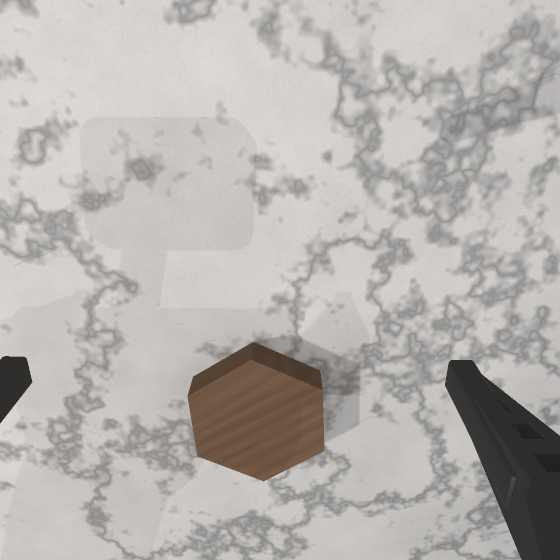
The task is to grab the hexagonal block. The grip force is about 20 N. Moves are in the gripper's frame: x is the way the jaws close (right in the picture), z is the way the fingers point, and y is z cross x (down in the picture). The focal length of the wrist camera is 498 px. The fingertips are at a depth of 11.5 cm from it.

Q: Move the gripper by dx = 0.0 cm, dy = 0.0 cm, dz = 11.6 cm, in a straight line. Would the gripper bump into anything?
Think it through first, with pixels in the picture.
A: Path of the gripper's tip: [238, 371] to [259, 221]
Height above the table: 9.9 cm to -1.8 cm
After 10.0 cm, a finger hits the table at [375, 242].
Answer: Yes.

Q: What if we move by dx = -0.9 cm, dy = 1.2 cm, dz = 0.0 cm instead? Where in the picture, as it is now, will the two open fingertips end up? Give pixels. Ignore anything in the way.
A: [3, 411] and [402, 415]

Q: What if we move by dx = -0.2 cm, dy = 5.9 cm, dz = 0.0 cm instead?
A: [66, 547] and [410, 551]

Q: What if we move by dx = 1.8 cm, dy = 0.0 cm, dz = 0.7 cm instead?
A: [119, 352] and [511, 355]

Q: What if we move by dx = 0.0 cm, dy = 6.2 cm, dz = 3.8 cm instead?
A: [116, 456] and [388, 459]

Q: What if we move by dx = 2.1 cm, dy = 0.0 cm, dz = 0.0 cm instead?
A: [121, 370] and [537, 373]
